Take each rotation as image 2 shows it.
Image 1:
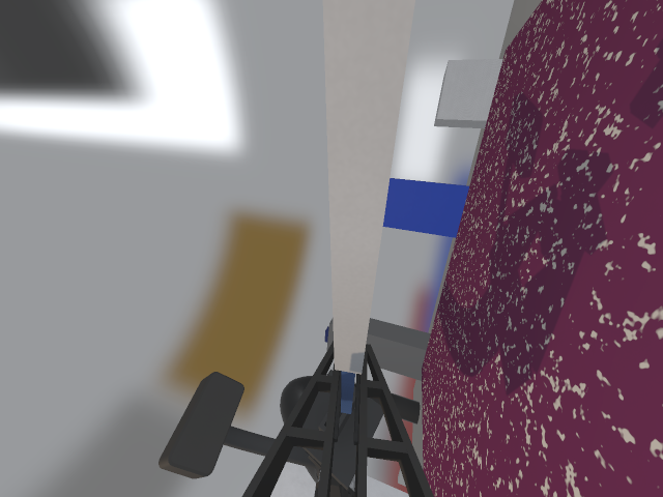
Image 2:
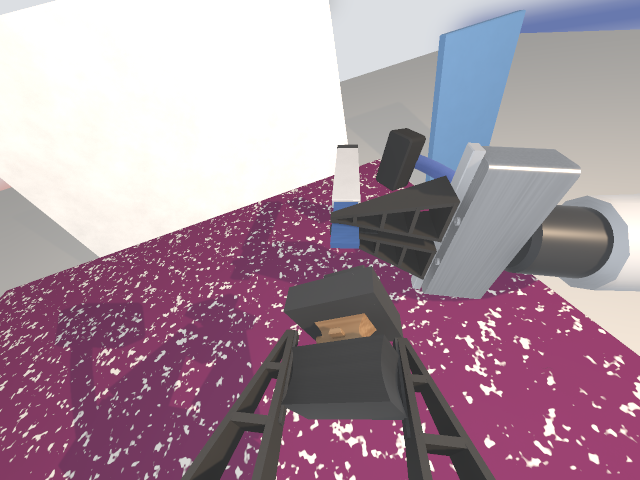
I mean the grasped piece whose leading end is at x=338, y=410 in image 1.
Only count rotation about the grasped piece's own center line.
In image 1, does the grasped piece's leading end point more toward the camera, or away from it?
Toward
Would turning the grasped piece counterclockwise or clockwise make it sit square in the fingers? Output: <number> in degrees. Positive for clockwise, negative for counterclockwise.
25
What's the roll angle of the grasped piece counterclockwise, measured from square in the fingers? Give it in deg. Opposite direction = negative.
25
